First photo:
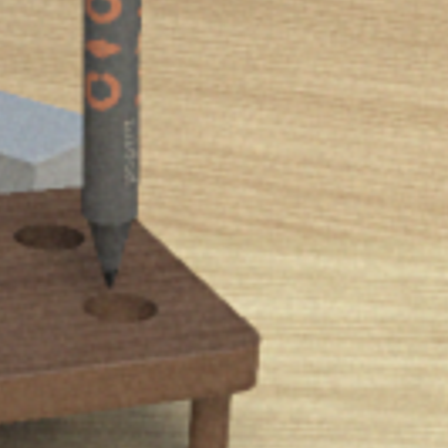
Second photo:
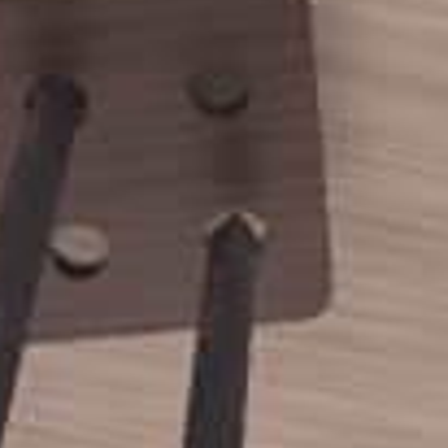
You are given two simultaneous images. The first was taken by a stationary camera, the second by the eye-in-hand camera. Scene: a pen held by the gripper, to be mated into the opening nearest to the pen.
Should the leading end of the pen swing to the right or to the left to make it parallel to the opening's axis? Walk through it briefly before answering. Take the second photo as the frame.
Leading end at (235, 214)
50 mm back along its center line: (219, 379)
If it were straight, that would be at (238, 379)
The difference has a component of 18.2 px to the left
At about 8.12 px/mm, that's 18.2 / 8.12 = 2.2 mm
Its back end leans asin(2.2 / 50) = 3° that way, so its leading end points to the right
Final answer: Left
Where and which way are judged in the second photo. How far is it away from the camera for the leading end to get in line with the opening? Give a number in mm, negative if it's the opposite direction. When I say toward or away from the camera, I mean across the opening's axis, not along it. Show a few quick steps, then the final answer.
The second photo: leading end at (235, 214), opening at (236, 238)
The first photo: leading end at (109, 286), opening at (120, 308)
Let g be the gap along the axis, d the offset away from the second photo's camera, and s the offset to the right in the second photo
s ≈ -0.1 mm
In the second photo it looks -3.6 mm out along the axis: 0.42 g + 0.91 d = -3.6
In the first photo it looks 2.6 mm out along the axis: 0.92 g - 0.37 d + 0.12 s = 2.6
Solving: g = 1.1 mm, d = -4.4 mm
Final answer: 4.4
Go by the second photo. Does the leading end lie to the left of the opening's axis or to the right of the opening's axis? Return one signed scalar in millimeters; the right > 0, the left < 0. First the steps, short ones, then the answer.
Leading end at (235, 214), opening at (236, 238)
Gap along the axis ≈ 1.0 mm
Pushed straight in, it lands at (235, 211)
Its miss has a component of 0.4 px to the left
Scale that way ≈ 6.59 px/mm
Offset = 0.4 / 6.59 = 0.1 mm
Final answer: -0.1
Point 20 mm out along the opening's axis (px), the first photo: (128, 156)
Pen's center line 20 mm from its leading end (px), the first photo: (110, 136)
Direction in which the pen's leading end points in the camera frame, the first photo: [0.00, 0.94, 0.33]
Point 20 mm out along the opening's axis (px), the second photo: (237, 297)
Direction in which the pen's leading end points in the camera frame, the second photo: [0.09, -0.40, 0.91]
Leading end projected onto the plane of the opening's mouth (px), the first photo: (109, 294)
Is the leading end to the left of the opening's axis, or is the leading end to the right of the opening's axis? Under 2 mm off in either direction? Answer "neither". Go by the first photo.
neither
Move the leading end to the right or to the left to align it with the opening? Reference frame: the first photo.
Right
